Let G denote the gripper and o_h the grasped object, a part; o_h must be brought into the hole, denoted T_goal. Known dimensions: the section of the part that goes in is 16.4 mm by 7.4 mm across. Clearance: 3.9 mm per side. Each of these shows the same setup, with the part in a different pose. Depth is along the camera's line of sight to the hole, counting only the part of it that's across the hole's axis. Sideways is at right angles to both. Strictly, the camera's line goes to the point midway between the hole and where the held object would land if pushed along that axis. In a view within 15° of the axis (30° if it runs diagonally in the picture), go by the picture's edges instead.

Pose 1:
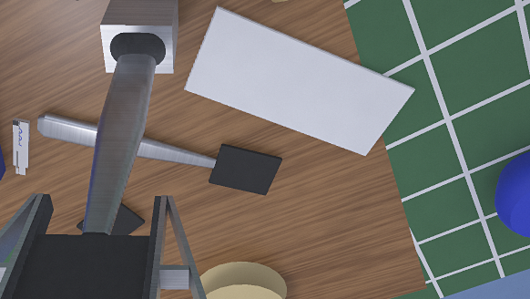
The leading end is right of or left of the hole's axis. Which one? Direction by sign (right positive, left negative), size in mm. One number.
1
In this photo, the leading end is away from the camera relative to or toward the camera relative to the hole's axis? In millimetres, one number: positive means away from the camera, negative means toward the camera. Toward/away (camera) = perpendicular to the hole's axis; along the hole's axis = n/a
2
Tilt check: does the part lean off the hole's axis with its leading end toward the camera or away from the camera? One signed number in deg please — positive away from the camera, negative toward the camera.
-0.3
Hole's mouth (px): (137, 50)
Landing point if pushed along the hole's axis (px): (138, 55)
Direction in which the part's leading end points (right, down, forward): [0.01, -0.69, 0.72]

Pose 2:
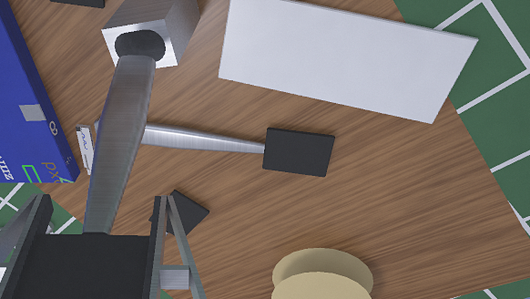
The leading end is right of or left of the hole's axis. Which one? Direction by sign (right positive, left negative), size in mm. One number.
2
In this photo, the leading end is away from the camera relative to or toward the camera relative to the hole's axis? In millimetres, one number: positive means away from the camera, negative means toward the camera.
-1
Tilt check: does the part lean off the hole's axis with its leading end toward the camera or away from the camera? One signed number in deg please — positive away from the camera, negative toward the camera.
8.4
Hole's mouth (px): (139, 47)
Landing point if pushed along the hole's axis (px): (145, 48)
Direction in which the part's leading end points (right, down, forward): [0.01, -0.68, 0.73]
